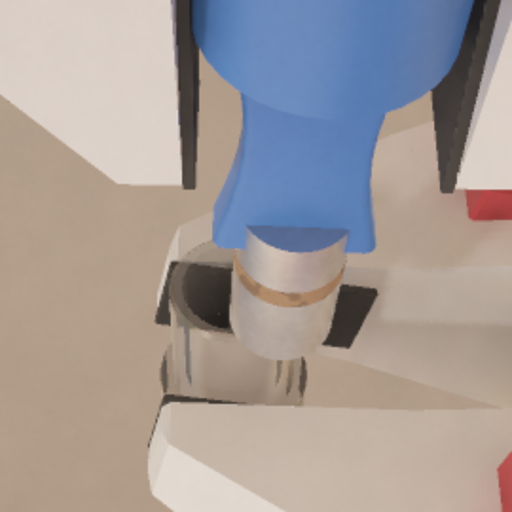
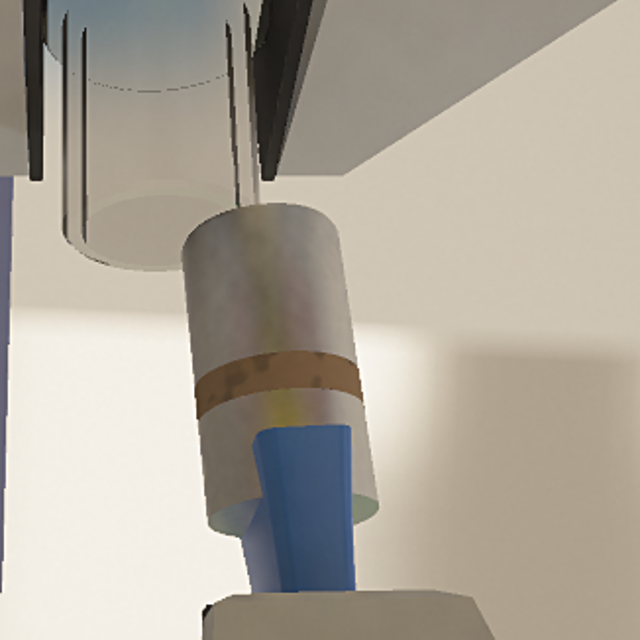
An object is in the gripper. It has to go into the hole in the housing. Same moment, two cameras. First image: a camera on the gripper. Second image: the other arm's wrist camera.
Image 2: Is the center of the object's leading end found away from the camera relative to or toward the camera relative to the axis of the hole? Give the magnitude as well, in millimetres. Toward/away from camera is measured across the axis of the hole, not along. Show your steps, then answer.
Image 2: tip at [258, 240], hole at [161, 232]
Image 1: tip at [280, 318], hole at [235, 286]
Let g be the gap along the axis, d the offset away from image 2's camera, and s the offset to the right in image 2
s ≈ 6.2 mm
In image 2 it looks 0.7 mm out along the axis: 0.9 g + 0.44 d - 0.02 s = 0.7
In image 1 it looks 4.3 mm across the axis (right is positive): -0.99 d + 0.12 s = 4.3
Solving: g = 2.7 mm, d = -3.6 mm
Answer: 3.6 mm toward

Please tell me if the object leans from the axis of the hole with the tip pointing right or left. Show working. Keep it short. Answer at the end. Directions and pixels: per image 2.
Tip at [258, 240]
20 mm back along its center line: [297, 554]
If it were straight, that would be at [276, 558]
The difference has a component of 20.3 px right
At about 17.81 px/mm, that's 20.3 / 17.81 = 1.1 mm
Its back end leans asin(1.1 / 20) = 3° that way, so its tip points left
Answer: left

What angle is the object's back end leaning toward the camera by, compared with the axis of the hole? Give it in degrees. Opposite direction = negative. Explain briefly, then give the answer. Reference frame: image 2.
Tip at [258, 240]
20 mm back along its center line: [297, 554]
If it were straight, that would be at [276, 558]
The difference has a component of 2.5 px toward the camera
At about 3.68 px/mm, that's 2.5 / 3.68 = 0.7 mm
Its back end leans asin(0.7 / 20) = 2° that way, so its tip points away from the camera
Answer: +2

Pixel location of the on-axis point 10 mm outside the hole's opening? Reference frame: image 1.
[236, 221]

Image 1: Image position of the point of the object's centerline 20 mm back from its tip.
[300, 187]

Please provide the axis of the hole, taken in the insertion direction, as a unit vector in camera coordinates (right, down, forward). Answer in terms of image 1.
[0.00, 0.54, 0.84]

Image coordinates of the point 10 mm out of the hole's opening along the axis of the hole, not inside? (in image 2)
[165, 374]

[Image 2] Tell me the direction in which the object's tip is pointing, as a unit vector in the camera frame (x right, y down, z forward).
[-0.05, -0.93, 0.37]

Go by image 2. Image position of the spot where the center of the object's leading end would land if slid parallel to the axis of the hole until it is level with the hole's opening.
[256, 201]

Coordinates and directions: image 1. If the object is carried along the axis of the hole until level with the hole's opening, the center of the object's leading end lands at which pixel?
[279, 334]

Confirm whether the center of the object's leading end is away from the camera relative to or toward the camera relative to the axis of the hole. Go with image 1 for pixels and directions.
toward
